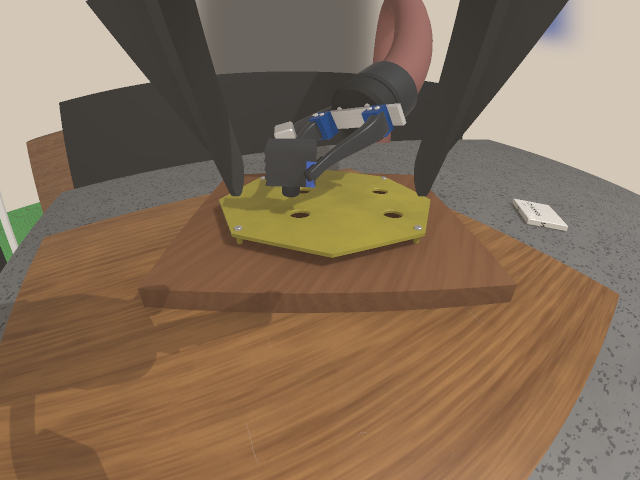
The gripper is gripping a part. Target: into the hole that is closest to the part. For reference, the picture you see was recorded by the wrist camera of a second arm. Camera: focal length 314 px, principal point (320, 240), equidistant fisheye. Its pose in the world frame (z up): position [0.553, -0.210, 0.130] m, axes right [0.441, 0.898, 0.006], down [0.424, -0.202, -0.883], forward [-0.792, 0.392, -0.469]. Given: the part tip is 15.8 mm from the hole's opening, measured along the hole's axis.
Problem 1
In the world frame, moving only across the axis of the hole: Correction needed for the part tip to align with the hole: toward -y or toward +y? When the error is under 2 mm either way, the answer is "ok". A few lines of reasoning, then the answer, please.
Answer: Move to the right ≈ 6.8 mm, along [0.37, 0.93, 0.00]
Move further from the camera ≈ -7.7 mm, along [-0.93, 0.37, 0.00]
y: 6.8 × 0.93 + -7.7 × 0.37 = 3.5 mm
Final answer: +y
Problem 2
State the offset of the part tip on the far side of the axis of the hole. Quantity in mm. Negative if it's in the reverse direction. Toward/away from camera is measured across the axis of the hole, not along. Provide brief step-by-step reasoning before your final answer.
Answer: Tip at (290, 192), hole at (299, 213)
Gap along the axis ≈ 15.8 mm
Pushed straight in, it lands at (291, 210)
Its miss has a component of 3.5 px further from the camera
Scale that way ≈ 0.46 px/mm
Offset = 3.5 / 0.46 = 7.6 mm
Final answer: 7.6
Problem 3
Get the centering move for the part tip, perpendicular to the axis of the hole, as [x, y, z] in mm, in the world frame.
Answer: [9.7, 3.5, 0.0]
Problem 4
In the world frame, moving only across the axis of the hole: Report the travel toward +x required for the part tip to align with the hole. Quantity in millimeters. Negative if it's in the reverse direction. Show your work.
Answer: Move to the right ≈ 6.8 mm, along [0.37, 0.93, 0.00]
Move further from the camera ≈ -7.7 mm, along [-0.93, 0.37, 0.00]
x: 6.8 × 0.37 + -7.7 × -0.93 = 9.7 mm
Final answer: 9.7
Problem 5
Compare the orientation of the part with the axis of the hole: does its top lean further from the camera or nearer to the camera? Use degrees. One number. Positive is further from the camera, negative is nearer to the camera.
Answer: -12
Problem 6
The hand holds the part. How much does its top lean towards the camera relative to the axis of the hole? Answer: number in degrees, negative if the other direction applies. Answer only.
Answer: 12
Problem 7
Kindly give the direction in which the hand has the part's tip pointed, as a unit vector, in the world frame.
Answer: [-0.21, 0.05, -0.98]
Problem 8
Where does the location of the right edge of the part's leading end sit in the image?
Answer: (299, 192)
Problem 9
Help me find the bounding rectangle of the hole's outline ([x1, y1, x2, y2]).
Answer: [289, 209, 309, 217]
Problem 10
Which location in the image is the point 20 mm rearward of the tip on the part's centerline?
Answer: (290, 171)
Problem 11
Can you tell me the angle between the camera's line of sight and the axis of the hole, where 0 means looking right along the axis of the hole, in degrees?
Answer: 67°
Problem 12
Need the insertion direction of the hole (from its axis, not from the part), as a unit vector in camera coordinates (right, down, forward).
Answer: [-0.01, 0.88, 0.47]
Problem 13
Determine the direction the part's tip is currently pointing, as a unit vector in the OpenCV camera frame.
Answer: [-0.05, 0.76, 0.64]
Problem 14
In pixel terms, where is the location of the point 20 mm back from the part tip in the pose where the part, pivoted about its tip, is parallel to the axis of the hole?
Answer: (290, 169)
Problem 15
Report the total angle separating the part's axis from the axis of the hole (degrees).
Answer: 12°
